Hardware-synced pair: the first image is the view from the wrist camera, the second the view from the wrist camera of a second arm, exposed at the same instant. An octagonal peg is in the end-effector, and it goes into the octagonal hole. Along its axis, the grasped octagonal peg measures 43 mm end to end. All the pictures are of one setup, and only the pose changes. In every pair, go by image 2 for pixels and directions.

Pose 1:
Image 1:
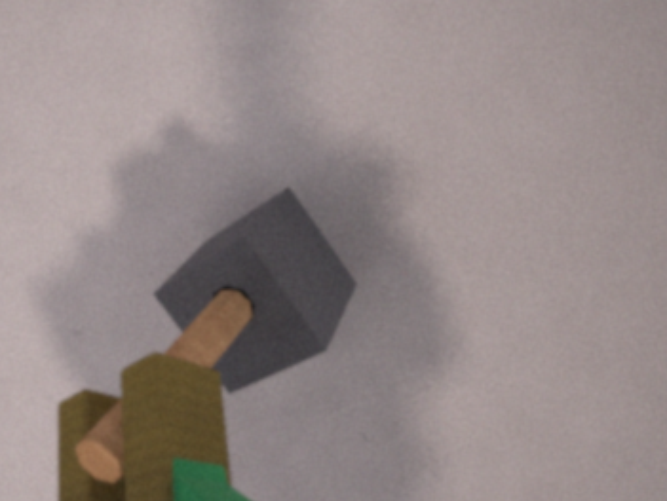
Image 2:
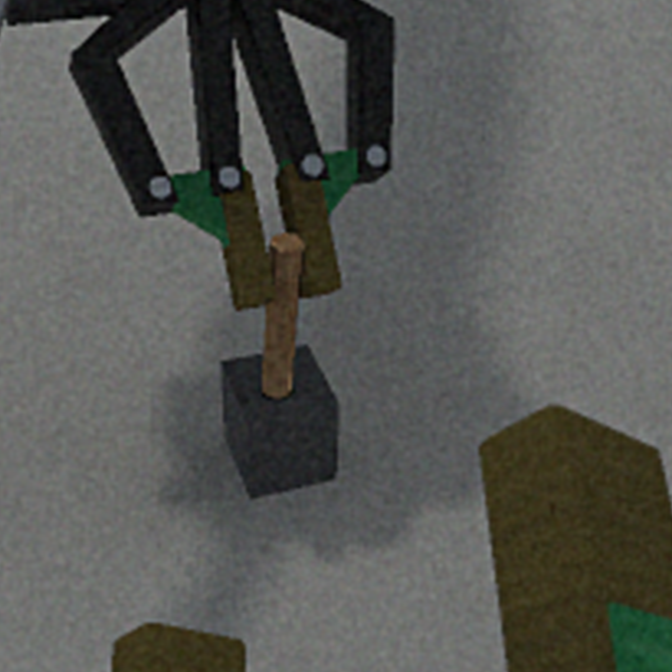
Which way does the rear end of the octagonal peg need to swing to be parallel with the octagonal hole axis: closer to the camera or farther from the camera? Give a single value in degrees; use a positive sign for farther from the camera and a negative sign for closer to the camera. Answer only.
-0.2
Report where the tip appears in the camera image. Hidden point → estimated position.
(276, 388)
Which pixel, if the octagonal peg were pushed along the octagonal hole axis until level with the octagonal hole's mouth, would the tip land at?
(276, 390)

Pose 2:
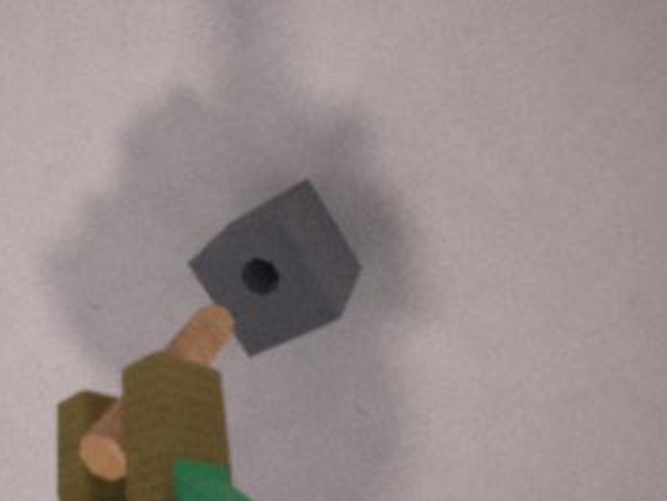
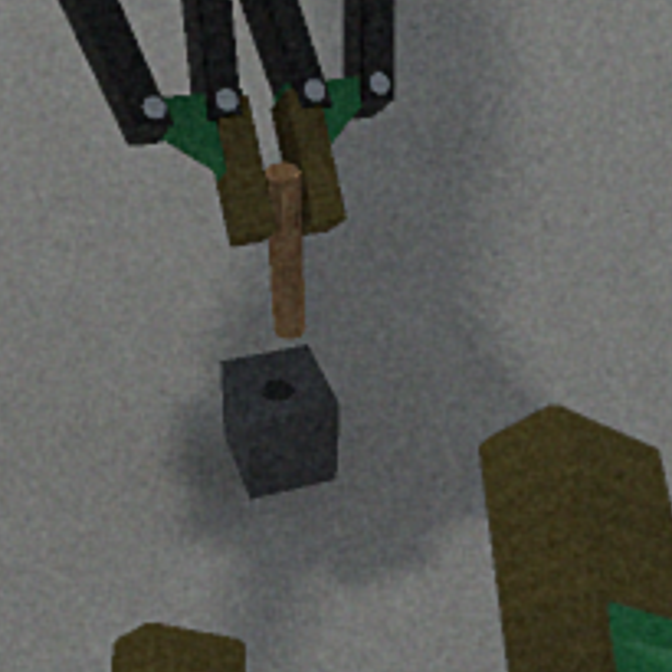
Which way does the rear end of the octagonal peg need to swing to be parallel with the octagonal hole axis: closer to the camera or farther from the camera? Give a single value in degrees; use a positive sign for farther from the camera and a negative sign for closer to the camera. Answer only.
2.2
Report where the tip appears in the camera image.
(289, 330)
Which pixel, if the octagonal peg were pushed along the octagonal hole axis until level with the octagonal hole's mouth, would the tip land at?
(289, 388)

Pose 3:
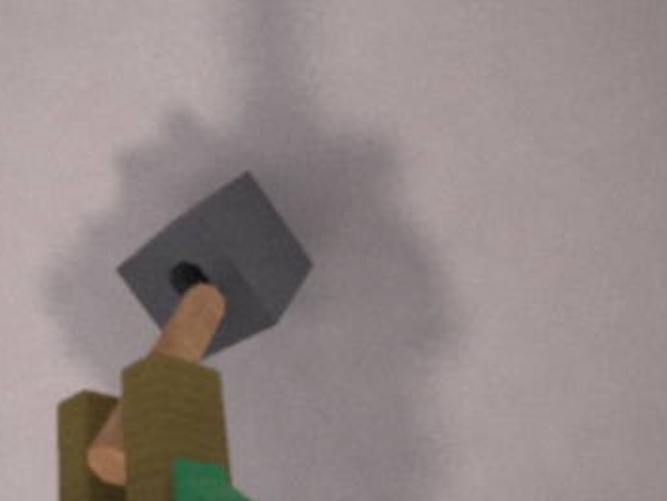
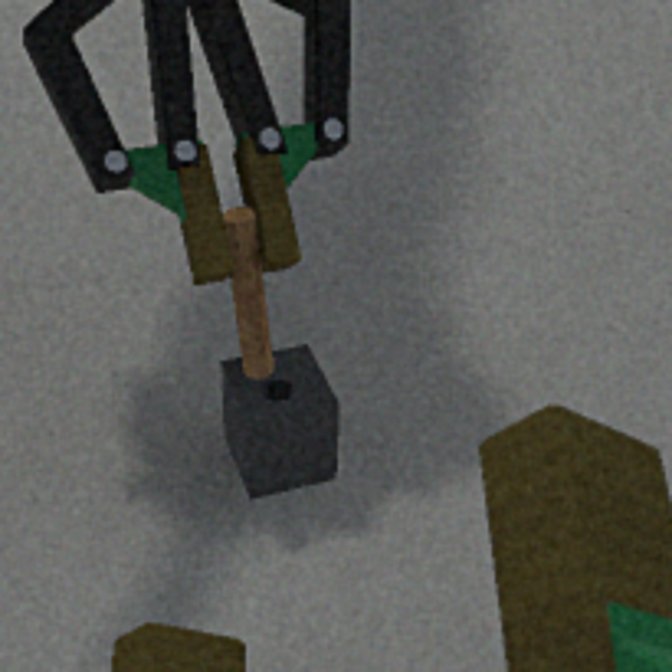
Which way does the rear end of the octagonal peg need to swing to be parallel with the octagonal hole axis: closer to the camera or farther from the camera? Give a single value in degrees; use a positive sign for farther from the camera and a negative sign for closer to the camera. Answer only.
-4.5
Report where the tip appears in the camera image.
(259, 370)
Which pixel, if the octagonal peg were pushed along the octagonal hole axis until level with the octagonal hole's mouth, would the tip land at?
(259, 382)

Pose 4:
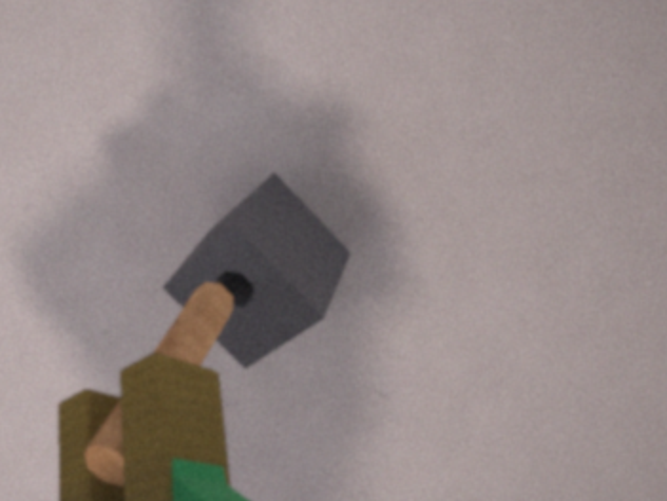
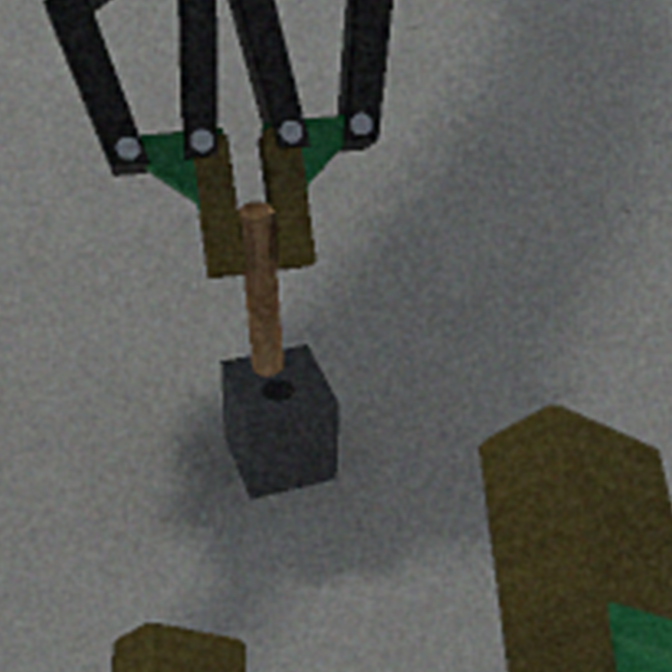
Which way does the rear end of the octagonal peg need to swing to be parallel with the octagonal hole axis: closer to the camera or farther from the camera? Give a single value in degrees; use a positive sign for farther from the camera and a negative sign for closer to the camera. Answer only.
-0.4
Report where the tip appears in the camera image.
(267, 366)
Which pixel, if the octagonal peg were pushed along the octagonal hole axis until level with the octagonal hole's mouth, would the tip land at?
(268, 400)

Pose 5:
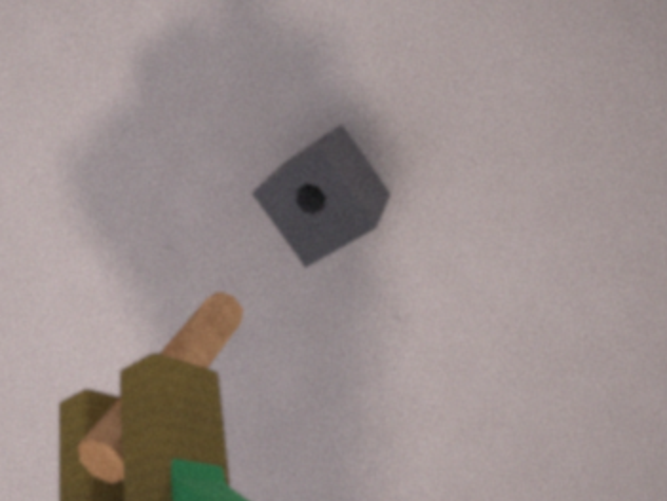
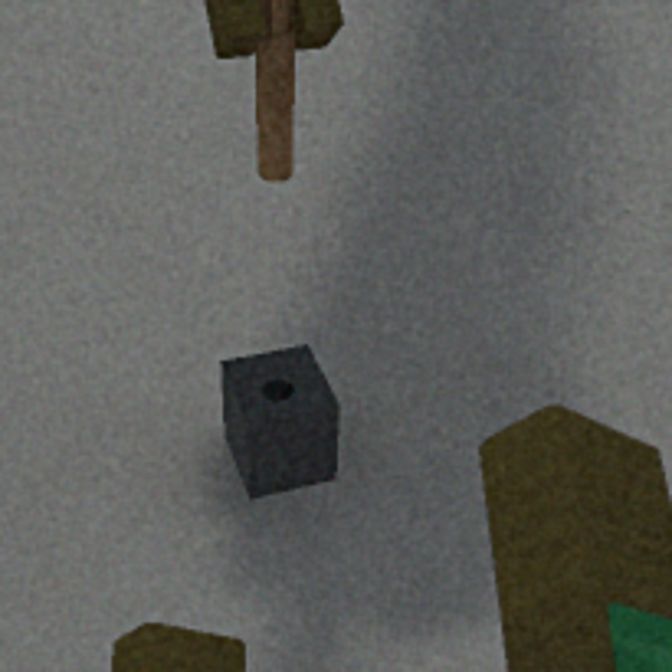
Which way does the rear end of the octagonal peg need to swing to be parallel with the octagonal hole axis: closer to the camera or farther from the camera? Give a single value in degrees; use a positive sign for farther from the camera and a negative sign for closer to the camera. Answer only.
0.0
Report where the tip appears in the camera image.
(275, 174)
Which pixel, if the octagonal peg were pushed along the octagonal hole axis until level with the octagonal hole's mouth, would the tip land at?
(277, 390)

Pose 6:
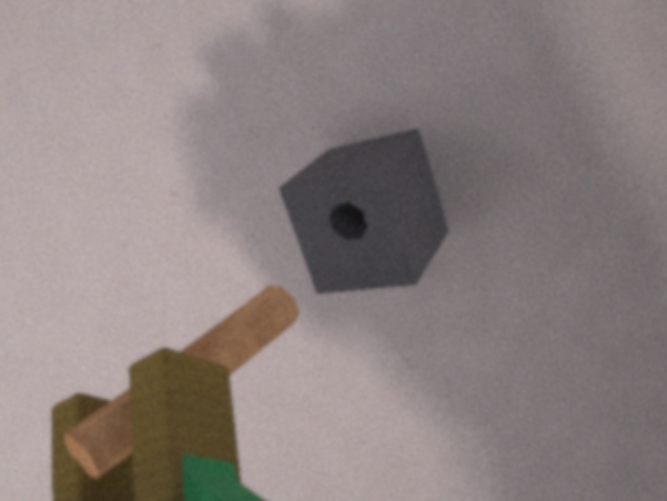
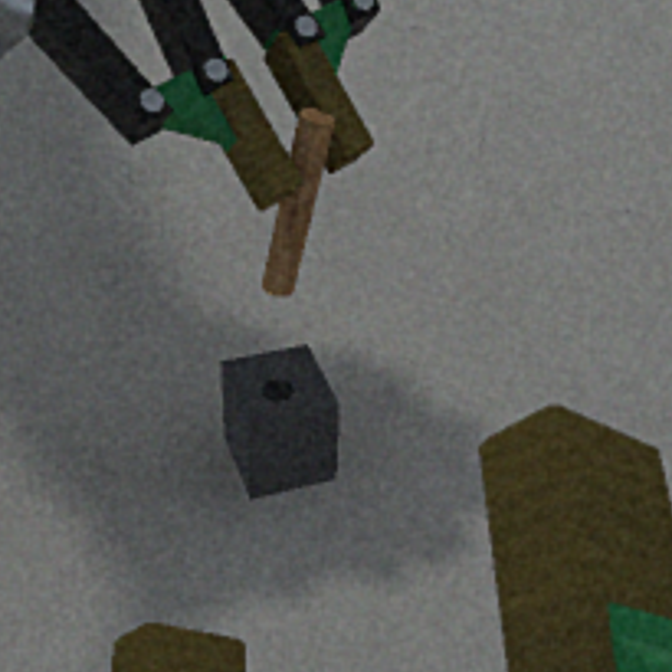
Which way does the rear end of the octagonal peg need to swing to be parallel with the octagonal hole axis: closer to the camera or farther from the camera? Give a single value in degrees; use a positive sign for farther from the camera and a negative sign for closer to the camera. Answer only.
-3.5
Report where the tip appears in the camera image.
(277, 289)
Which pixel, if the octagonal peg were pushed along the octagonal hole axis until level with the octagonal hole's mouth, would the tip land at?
(278, 383)
